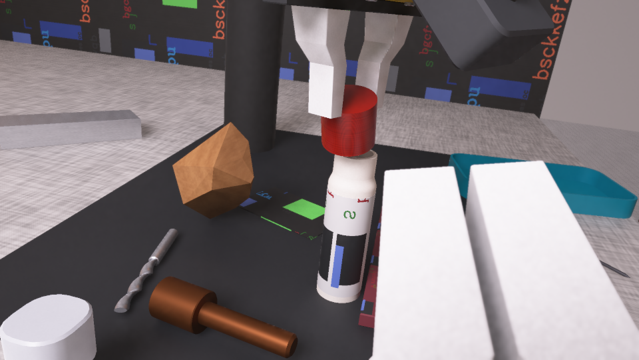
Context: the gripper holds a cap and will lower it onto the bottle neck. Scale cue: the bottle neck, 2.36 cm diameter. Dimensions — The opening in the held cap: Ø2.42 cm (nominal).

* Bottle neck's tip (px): (356, 152)
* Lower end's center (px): (348, 140)
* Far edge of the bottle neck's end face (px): (356, 146)
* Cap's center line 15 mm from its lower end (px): (348, 116)
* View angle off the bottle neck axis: 72.8 degrees
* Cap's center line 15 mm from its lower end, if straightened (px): (351, 113)
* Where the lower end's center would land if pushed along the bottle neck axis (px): (346, 155)
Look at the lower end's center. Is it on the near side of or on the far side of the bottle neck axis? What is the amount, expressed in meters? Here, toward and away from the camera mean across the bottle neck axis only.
0.008 m to the near side
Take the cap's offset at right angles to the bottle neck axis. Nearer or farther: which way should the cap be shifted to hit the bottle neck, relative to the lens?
Farther
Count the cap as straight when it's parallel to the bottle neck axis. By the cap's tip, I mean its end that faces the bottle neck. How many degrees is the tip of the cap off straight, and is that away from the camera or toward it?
19.6°, away from the camera
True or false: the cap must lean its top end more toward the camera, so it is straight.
False
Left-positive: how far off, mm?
5 mm
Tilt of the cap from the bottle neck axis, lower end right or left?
Right
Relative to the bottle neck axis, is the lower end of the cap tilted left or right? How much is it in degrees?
5.1 degrees right
